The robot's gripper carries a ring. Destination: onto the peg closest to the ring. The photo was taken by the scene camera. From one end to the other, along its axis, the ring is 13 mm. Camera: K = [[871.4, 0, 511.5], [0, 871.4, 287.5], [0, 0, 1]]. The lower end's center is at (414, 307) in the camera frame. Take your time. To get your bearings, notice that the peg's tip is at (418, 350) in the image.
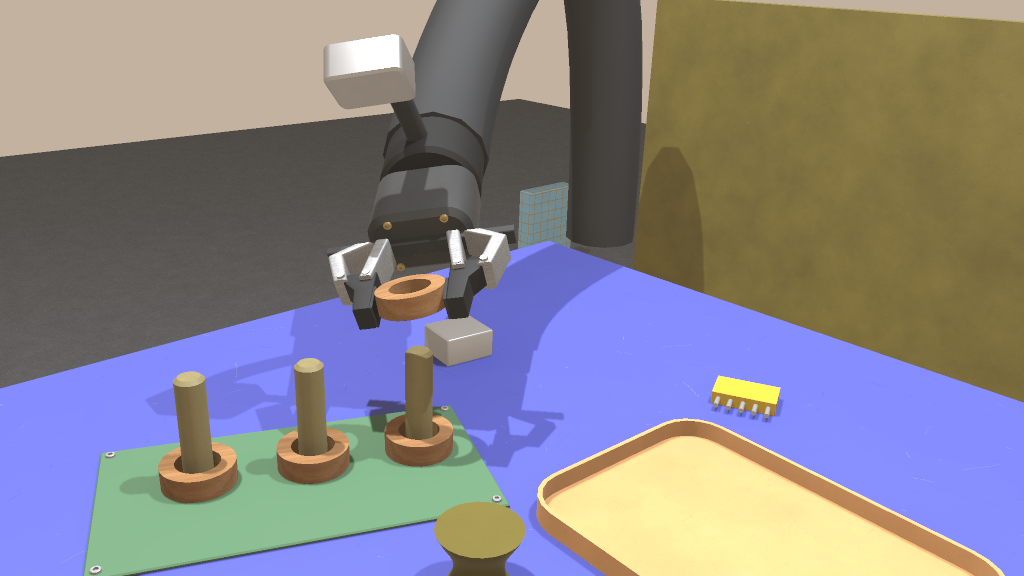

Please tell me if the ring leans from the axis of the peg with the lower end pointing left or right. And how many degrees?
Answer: Right, 11°
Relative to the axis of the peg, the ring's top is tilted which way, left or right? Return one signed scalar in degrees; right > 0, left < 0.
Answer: -11
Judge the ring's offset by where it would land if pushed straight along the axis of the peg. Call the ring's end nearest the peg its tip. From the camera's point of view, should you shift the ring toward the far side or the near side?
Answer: The near side
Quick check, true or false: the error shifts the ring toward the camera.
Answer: False
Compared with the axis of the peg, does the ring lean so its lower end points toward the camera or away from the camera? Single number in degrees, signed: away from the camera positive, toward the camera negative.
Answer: -3
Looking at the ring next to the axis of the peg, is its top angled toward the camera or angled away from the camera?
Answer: Away
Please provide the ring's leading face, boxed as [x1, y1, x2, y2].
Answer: [379, 294, 448, 321]
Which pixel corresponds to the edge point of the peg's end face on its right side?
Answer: (429, 349)
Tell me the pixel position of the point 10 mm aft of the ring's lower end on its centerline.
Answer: (410, 290)
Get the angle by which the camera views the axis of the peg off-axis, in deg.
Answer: 65°
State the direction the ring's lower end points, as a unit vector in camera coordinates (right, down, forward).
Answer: [0.15, 0.93, 0.33]
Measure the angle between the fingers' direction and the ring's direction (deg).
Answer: 69°
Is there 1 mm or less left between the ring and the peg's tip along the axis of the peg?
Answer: No
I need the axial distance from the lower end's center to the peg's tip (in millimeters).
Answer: 22 mm
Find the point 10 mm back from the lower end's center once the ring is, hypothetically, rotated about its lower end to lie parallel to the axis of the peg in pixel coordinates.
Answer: (414, 290)
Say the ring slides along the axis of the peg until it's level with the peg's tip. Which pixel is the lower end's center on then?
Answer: (414, 344)
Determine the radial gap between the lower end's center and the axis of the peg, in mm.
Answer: 8 mm
